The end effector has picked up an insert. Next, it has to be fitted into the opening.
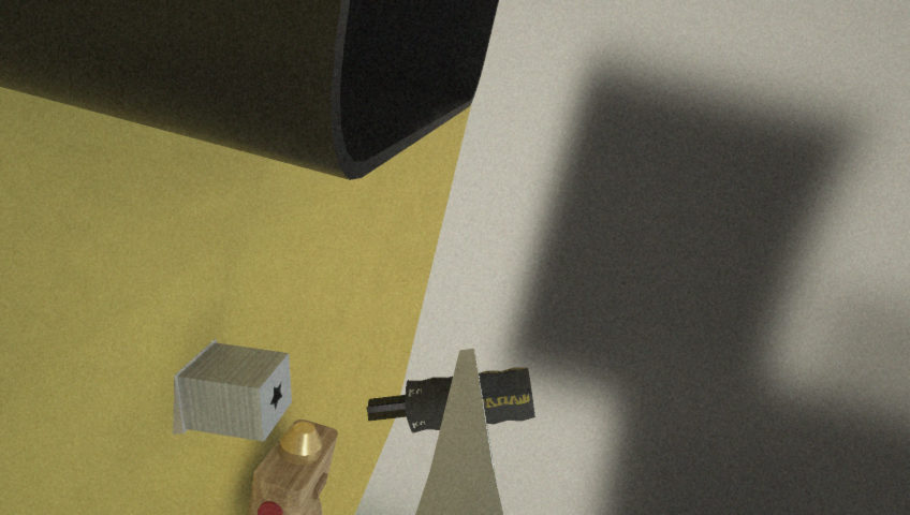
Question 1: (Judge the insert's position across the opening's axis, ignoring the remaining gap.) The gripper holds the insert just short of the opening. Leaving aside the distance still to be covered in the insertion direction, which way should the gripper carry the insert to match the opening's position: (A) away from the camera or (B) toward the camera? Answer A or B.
B
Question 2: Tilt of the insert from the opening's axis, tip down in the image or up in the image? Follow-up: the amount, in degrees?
down, 14°
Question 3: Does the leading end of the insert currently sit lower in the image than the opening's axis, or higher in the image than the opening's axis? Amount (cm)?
lower, 0.03 cm
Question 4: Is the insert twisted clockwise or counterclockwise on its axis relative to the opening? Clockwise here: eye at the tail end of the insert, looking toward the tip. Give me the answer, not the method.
counterclockwise
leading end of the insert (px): (369, 411)
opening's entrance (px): (276, 395)
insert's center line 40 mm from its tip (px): (503, 395)
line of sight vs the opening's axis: 68°
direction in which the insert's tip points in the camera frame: [-0.99, 0.14, 0.09]
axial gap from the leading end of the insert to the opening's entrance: 2.70 cm
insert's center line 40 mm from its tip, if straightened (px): (504, 431)
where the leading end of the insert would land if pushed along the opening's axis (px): (282, 397)
